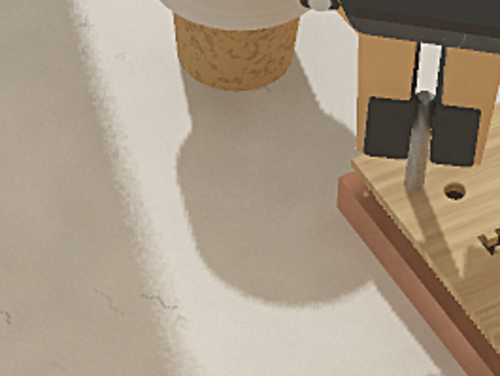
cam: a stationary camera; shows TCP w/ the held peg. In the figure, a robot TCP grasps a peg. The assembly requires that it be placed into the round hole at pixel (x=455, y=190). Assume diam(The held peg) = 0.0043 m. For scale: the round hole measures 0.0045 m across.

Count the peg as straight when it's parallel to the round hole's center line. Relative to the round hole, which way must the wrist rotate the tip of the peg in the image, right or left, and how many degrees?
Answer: Right, 2 degrees
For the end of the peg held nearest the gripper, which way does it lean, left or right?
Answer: right
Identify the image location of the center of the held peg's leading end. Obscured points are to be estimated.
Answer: (413, 186)
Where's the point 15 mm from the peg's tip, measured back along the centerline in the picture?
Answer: (420, 136)
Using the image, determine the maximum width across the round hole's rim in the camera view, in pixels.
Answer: 21
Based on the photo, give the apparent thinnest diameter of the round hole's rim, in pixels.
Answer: 15
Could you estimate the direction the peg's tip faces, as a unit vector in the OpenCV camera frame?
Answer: [-0.09, 0.72, 0.69]
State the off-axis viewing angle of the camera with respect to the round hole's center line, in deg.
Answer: 44
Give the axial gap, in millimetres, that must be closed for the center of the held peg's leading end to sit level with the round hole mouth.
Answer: 0.2 mm
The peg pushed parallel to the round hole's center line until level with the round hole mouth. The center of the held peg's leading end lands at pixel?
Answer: (413, 186)
